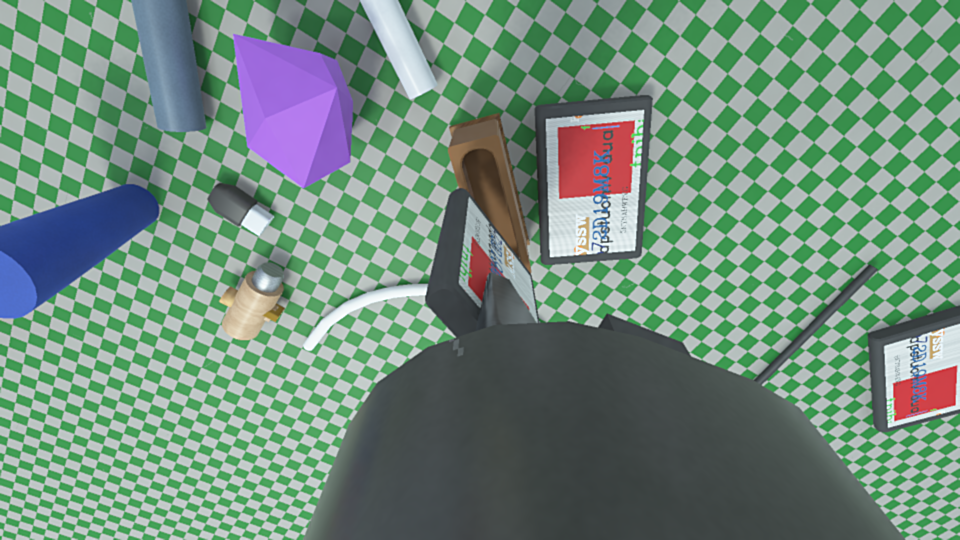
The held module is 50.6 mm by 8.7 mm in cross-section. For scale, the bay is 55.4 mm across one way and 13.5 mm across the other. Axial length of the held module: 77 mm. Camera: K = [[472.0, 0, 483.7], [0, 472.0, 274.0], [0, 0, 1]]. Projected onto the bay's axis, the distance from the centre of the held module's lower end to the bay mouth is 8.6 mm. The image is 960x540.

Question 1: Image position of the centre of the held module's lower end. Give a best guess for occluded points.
(491, 239)

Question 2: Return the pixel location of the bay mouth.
(492, 215)

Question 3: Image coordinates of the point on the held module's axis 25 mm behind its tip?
(492, 267)

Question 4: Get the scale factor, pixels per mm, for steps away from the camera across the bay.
2.3

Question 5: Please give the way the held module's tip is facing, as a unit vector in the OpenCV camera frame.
[0.01, -0.47, 0.88]

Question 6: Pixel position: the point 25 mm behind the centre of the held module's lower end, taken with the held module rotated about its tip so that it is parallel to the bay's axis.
(492, 267)

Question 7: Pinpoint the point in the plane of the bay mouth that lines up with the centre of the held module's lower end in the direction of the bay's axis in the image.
(491, 230)

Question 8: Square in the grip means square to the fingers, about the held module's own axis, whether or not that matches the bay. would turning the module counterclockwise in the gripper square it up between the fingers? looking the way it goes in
yes

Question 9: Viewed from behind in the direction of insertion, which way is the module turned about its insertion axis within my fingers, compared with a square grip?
Clockwise

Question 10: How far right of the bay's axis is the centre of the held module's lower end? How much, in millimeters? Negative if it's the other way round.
-0.3

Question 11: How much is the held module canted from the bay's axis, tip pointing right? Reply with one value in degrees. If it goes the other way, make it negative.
0

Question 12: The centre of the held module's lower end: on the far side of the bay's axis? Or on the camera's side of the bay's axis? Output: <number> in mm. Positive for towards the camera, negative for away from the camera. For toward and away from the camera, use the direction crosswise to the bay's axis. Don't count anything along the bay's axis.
-7.1

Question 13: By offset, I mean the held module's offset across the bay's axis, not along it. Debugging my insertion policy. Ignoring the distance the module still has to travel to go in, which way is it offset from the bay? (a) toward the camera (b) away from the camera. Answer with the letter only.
b

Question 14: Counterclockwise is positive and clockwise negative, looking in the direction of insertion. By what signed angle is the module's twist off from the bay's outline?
+21°

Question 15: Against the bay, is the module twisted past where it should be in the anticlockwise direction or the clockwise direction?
anticlockwise

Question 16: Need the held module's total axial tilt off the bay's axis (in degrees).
0°
